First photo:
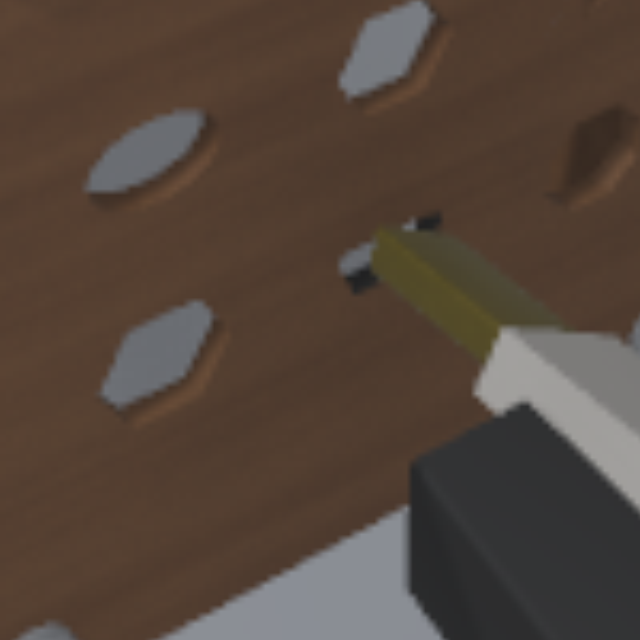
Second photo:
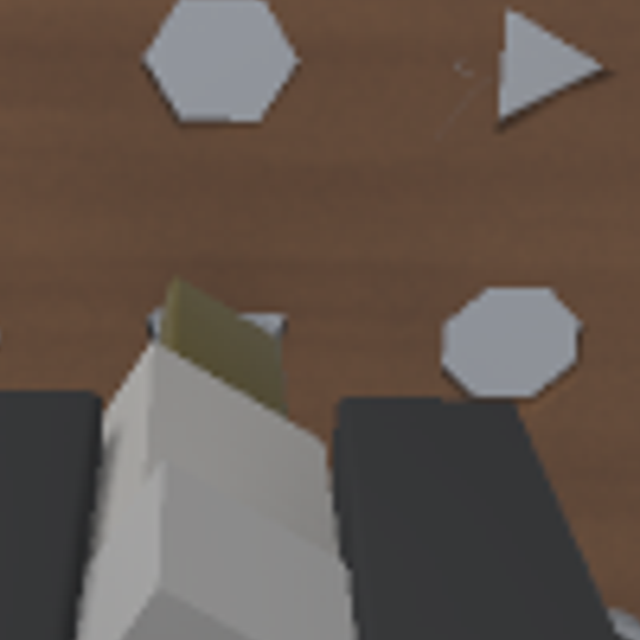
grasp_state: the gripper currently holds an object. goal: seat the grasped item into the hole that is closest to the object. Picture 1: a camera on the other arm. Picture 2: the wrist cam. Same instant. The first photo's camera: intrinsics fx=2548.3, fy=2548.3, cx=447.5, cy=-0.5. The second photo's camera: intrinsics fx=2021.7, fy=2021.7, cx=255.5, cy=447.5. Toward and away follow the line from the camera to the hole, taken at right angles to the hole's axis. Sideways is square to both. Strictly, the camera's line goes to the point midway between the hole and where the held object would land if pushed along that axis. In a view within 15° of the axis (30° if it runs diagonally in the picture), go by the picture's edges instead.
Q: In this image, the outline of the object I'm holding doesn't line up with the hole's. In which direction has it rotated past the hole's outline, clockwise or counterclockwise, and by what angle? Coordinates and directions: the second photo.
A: Clockwise, 32°.

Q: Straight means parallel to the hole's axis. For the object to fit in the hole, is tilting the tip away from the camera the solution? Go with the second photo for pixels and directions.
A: No

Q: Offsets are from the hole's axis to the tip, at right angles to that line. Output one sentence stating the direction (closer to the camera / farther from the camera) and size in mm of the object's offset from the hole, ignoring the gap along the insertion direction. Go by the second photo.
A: The object is 2.1 mm closer to the camera.

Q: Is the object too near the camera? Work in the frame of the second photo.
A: Yes

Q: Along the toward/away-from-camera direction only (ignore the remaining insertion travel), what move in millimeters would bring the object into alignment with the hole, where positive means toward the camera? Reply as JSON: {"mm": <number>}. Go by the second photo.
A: {"mm": -2.1}
